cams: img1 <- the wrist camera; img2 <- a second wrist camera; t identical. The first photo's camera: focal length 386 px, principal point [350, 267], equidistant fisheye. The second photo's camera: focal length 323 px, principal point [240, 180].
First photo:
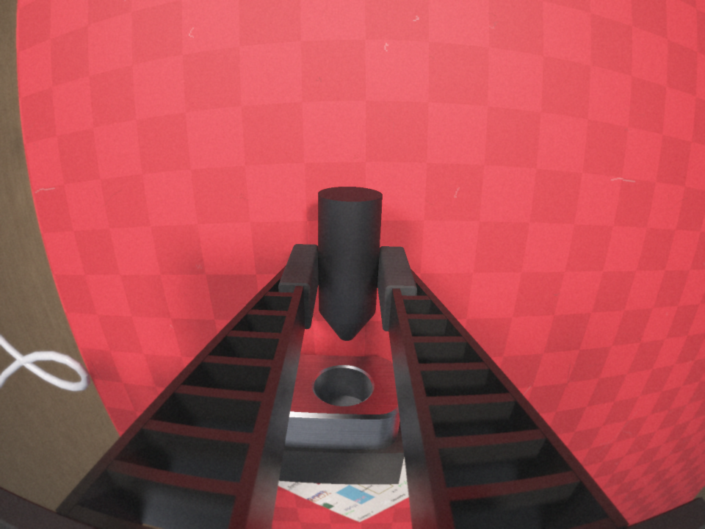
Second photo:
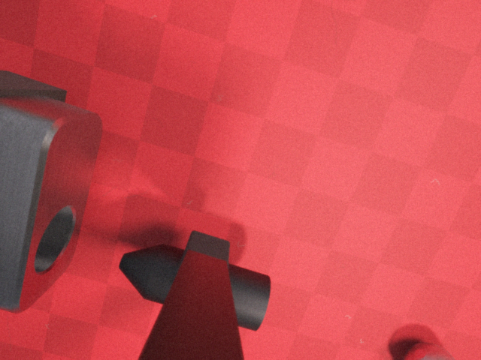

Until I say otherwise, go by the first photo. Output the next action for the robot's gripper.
It's lined up and straight, so push it straight in.
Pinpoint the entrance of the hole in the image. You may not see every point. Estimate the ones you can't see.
[343, 384]
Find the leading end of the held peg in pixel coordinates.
[346, 336]
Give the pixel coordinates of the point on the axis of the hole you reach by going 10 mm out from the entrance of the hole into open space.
[343, 366]
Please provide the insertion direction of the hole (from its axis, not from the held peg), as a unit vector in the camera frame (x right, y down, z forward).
[-0.02, 0.91, 0.41]
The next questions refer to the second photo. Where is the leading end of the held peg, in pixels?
[121, 260]
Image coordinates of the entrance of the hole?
[57, 239]
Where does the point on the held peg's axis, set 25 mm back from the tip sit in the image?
[185, 279]
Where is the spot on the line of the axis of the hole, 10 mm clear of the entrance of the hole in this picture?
[83, 247]
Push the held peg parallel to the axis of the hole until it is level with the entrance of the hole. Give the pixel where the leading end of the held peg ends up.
[56, 241]
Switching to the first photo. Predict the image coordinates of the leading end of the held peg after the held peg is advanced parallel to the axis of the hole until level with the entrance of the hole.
[345, 384]
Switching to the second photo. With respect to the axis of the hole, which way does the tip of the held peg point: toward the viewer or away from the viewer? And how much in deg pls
0°
